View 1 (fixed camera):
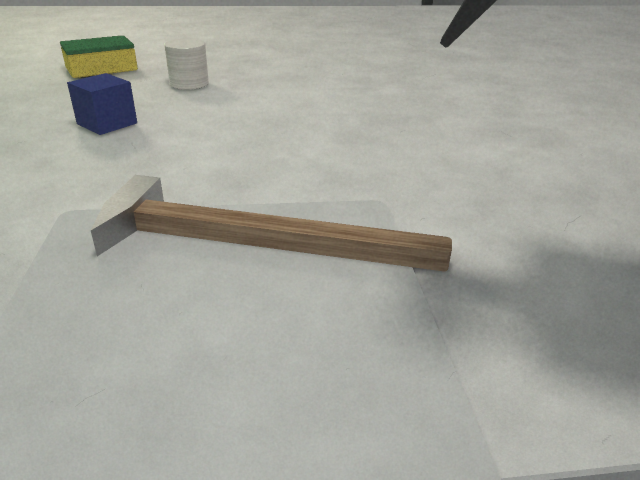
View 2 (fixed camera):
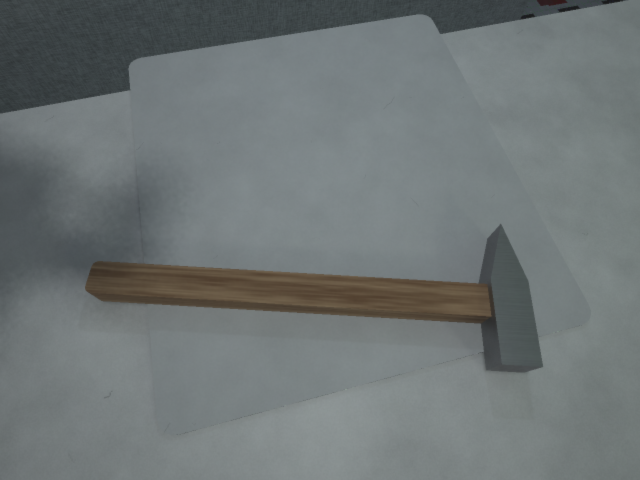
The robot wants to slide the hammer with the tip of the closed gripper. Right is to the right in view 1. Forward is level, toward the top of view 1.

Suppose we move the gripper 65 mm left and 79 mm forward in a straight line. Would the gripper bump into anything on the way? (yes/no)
no
